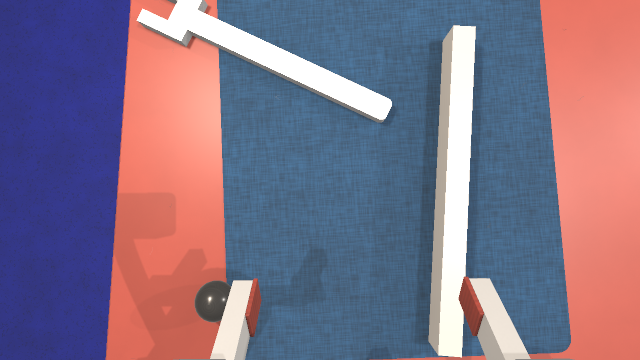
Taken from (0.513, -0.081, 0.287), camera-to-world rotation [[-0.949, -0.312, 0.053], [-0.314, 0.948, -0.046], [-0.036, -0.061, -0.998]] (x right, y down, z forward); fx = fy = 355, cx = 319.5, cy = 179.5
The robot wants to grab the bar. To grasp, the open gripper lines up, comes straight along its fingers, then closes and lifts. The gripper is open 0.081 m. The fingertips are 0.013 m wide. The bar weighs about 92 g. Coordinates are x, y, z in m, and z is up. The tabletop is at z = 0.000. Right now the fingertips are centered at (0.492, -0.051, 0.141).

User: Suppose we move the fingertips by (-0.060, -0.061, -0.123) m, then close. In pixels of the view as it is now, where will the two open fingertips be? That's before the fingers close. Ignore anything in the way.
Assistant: (393, 197) and (502, 195)

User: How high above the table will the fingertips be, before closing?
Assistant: 0.018 m

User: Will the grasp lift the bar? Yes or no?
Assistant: Yes

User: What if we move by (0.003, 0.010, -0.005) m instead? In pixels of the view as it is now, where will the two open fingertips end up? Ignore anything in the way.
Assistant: (247, 307) and (441, 306)

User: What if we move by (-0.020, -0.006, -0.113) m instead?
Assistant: (320, 251) and (434, 249)
